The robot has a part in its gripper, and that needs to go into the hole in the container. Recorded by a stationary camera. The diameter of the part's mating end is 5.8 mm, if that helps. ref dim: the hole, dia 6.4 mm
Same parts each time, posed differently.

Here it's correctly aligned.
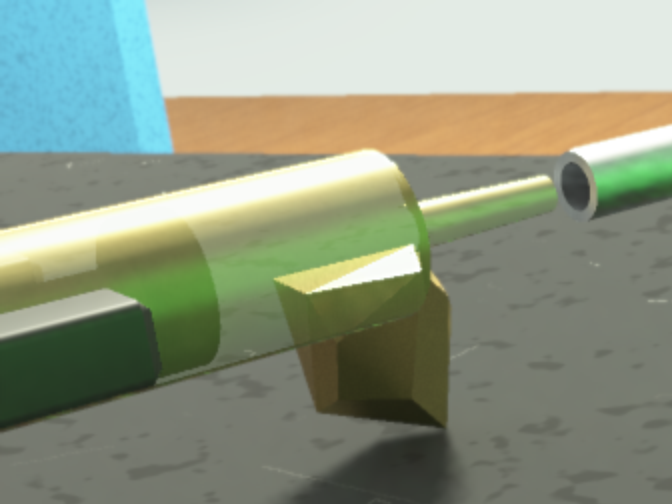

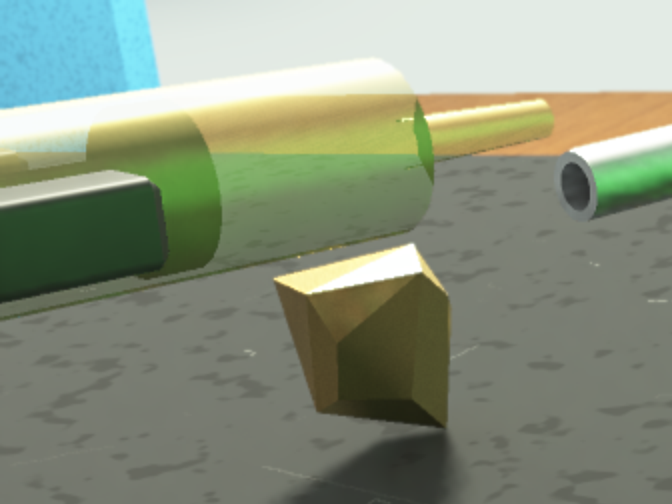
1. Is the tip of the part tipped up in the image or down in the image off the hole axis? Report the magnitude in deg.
1.8° down

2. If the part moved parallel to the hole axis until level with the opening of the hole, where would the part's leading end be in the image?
x=573, y=112

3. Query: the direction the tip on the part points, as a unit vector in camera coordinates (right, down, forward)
[0.74, -0.27, 0.61]

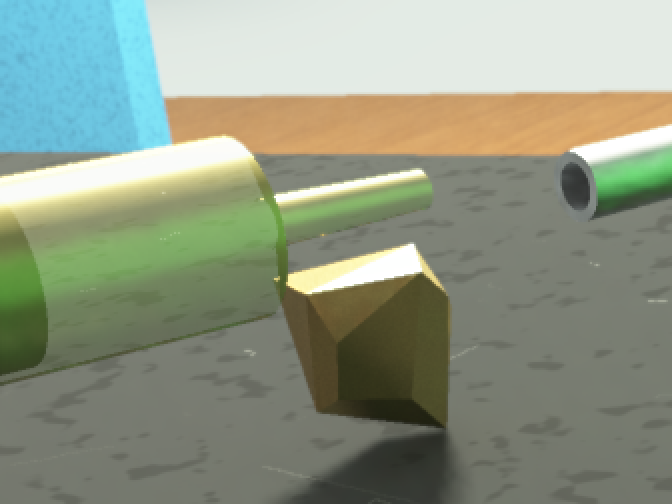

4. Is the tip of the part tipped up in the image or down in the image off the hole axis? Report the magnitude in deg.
0.9° down

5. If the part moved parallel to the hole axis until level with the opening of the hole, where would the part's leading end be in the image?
x=588, y=149

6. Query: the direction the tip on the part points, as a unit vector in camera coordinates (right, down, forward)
[0.76, -0.28, 0.58]

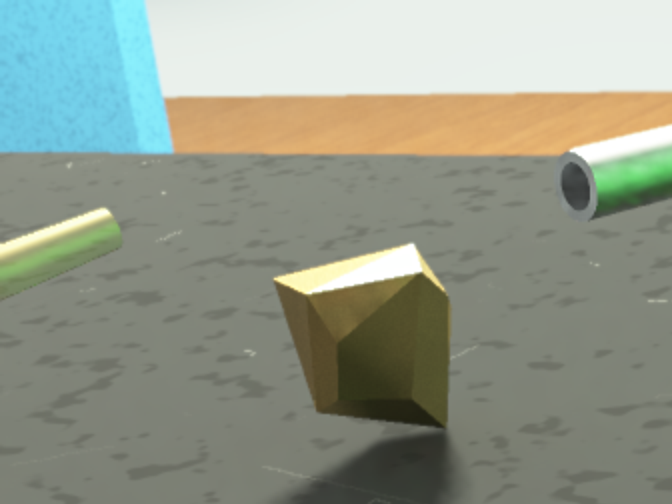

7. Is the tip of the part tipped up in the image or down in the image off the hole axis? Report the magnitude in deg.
8.4° up

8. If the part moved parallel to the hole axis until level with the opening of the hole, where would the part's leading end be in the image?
x=558, y=126

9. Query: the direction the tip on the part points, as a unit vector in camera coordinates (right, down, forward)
[0.73, -0.43, 0.53]
